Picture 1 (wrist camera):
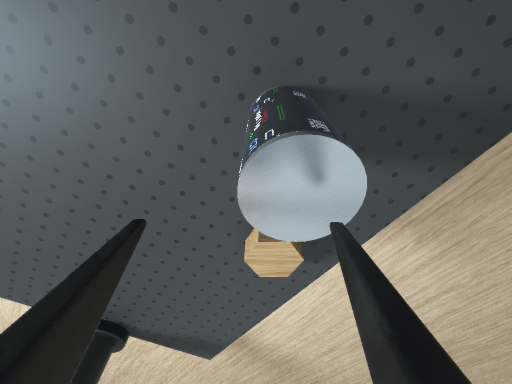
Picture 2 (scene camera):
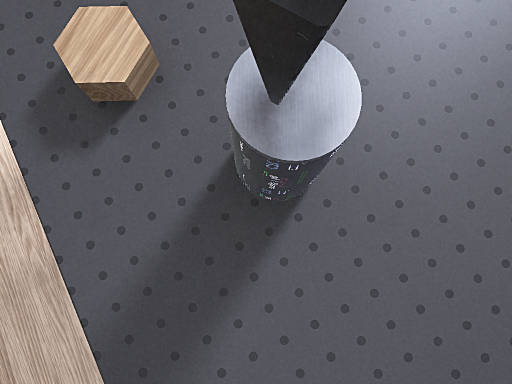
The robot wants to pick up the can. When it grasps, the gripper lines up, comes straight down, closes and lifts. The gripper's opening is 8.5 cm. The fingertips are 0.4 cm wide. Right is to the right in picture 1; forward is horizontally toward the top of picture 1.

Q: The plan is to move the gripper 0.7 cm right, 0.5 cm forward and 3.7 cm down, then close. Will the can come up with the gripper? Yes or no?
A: No

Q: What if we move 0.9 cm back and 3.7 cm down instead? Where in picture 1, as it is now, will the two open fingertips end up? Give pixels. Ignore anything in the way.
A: (174, 193) and (312, 194)

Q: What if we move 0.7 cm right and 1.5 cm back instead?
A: (166, 244) and (338, 247)
